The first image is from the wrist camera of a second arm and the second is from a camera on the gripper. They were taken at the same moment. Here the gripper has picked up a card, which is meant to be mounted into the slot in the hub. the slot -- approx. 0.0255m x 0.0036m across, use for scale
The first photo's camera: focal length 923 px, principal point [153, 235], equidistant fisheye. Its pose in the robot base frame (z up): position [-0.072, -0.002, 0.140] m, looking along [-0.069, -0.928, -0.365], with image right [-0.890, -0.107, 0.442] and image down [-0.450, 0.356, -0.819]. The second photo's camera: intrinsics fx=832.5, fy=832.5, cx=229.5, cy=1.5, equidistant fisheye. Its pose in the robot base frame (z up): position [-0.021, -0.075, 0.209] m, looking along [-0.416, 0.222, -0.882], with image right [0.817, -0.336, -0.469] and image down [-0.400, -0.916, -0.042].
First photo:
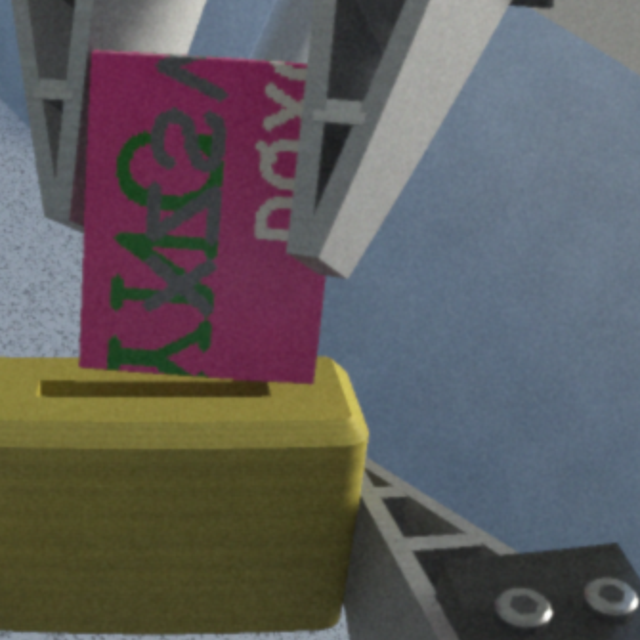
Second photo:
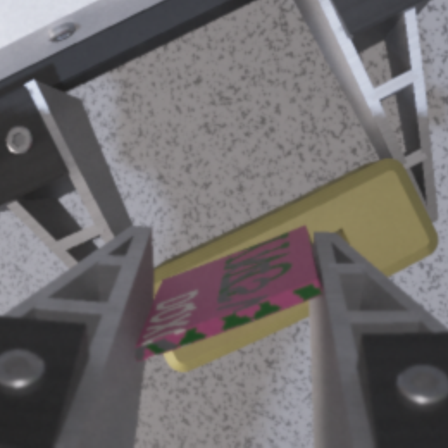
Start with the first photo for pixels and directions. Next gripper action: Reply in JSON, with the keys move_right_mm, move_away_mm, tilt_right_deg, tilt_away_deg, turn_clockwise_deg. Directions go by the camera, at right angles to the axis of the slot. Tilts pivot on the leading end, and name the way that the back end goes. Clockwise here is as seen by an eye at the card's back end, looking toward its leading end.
{"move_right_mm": -4.5, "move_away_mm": 5.0, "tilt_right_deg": -3, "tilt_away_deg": -8, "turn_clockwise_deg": -4}
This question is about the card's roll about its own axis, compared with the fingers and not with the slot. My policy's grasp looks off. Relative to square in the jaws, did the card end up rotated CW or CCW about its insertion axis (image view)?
CCW
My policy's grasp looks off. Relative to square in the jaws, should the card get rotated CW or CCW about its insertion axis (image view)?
CW
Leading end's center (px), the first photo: [196, 374]
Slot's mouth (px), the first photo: [153, 389]
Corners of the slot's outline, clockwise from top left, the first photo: [39, 380], [267, 380], [271, 396], [36, 396]
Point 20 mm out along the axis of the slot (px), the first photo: [153, 217]
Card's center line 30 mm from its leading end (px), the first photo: [217, 77]
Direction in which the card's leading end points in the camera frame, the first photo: [-0.06, 0.97, 0.22]
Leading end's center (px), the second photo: [236, 258]
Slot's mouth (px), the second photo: [276, 272]
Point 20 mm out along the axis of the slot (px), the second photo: [275, 288]
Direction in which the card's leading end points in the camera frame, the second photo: [0.04, 0.06, 1.00]
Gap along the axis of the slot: 4.8 mm
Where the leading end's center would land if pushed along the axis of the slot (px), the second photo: [237, 256]
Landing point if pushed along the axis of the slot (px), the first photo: [195, 413]
